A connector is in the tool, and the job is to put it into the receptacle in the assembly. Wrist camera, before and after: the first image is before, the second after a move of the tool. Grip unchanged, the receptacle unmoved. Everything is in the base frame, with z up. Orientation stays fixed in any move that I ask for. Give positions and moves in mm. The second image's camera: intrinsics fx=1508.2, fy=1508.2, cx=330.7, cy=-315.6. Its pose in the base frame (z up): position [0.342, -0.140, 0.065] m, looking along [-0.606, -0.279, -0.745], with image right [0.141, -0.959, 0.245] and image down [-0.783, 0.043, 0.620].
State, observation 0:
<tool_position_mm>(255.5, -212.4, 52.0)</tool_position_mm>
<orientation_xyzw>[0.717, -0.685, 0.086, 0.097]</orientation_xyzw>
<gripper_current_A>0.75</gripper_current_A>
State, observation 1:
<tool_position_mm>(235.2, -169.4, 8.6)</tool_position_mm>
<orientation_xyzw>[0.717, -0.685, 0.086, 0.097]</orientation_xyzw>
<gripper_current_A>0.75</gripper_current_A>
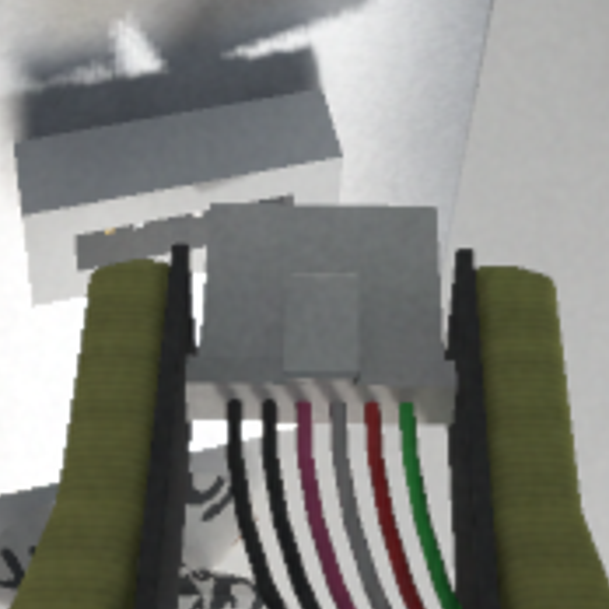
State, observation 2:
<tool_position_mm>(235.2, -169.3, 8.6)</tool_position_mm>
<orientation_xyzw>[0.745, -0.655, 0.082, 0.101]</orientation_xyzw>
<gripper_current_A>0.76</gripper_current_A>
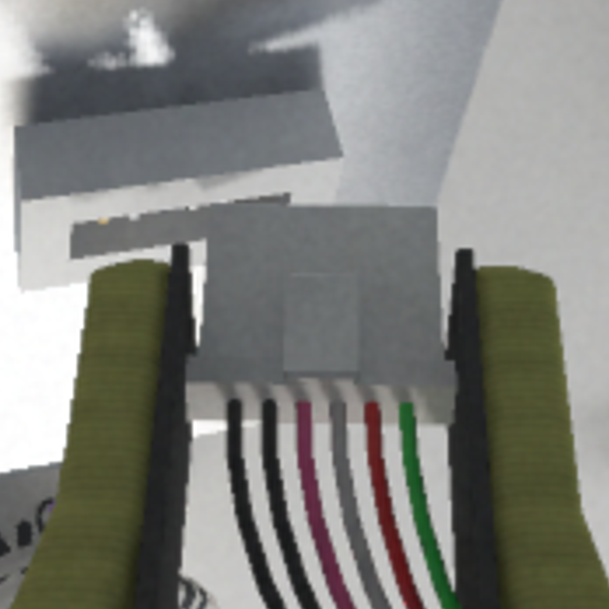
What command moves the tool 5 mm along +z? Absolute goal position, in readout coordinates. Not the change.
(235.2, -169.3, 13.6)
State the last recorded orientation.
[0.745, -0.655, 0.082, 0.101]
